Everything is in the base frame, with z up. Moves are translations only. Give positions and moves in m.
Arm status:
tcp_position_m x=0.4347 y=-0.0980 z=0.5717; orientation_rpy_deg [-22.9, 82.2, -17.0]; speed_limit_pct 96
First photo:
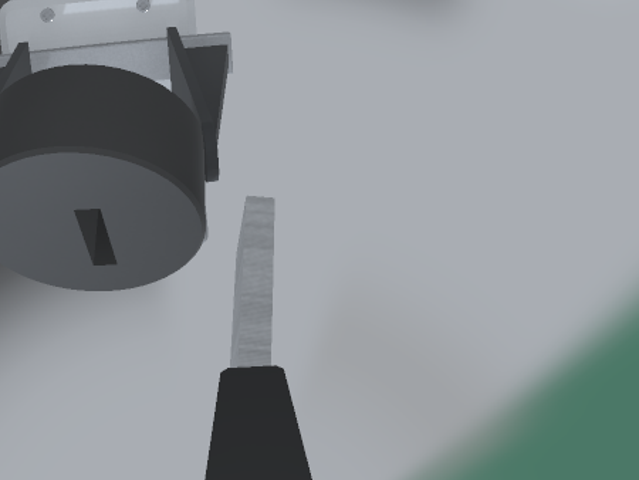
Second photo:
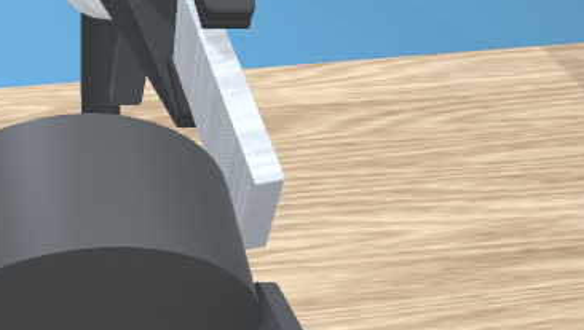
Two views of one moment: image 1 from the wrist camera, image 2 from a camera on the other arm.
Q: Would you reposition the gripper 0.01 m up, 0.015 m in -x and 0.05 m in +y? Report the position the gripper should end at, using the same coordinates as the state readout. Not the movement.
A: x=0.4197 y=-0.0480 z=0.5817
